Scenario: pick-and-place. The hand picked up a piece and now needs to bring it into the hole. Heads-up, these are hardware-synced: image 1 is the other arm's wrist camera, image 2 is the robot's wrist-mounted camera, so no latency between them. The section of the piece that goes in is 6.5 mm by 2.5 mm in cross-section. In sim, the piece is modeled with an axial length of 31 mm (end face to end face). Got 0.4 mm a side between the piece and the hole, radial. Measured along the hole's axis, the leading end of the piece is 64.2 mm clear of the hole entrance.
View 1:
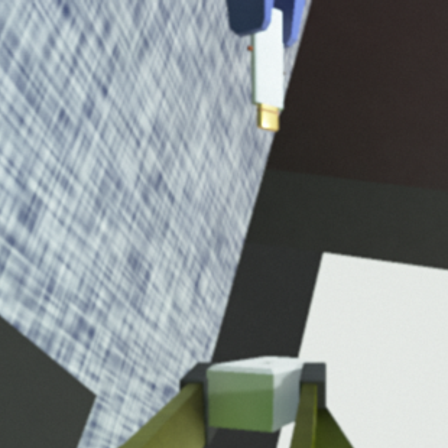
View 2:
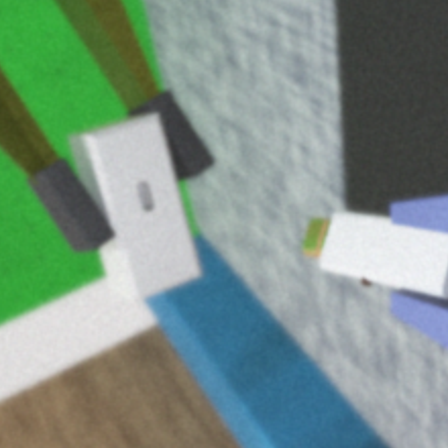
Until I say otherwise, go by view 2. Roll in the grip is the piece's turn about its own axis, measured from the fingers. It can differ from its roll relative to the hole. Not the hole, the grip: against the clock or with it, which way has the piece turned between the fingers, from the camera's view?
with
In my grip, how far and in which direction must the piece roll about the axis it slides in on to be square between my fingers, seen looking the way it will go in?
20° counterclockwise
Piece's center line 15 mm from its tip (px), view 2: [372, 247]
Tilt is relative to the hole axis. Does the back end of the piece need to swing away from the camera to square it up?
No
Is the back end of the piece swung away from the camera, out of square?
Yes
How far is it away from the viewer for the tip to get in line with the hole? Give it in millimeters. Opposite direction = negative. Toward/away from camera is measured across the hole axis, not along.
-3.6
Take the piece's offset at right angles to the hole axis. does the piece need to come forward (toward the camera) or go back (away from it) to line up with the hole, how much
forward, 3.6 mm
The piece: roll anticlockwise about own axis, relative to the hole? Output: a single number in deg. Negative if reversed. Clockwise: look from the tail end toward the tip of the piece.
-37
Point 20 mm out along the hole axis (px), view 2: [181, 201]
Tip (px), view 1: [267, 128]
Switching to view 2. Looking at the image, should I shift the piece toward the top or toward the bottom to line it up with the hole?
Shift it toward the top of the image.
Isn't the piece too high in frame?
No
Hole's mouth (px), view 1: [264, 362]
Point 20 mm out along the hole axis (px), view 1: [266, 290]
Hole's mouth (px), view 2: [146, 196]
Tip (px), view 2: [311, 236]
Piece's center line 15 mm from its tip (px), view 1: [266, 71]
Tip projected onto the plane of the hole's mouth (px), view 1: [261, 361]
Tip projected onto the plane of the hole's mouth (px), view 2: [159, 207]
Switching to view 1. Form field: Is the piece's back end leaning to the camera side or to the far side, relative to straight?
The back end leans 2° to the far side.
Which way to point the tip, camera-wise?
Away from the camera.
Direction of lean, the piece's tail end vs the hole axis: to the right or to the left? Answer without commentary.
Left
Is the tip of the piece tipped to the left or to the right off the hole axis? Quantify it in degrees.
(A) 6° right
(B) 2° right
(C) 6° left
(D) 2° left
B
